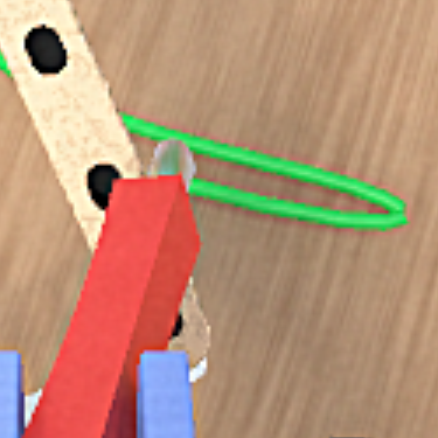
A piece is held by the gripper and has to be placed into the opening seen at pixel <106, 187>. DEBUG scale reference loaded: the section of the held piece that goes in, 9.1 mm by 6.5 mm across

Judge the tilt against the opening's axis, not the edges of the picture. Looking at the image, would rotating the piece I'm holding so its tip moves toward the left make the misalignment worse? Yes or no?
No
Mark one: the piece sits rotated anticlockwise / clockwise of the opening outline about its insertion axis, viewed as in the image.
clockwise
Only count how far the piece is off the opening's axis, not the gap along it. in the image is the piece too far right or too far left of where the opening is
too far right
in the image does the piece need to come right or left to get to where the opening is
left
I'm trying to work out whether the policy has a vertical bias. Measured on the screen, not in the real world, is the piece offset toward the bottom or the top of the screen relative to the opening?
Top
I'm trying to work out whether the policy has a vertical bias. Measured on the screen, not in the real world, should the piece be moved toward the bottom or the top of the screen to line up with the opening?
Bottom
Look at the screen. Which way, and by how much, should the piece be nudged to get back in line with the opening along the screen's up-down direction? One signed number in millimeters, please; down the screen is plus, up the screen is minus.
+5.8 mm
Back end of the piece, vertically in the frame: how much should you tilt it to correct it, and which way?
25°, up
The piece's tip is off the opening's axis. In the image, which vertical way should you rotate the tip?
Down
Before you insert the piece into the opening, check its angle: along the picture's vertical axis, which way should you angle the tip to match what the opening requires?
Down
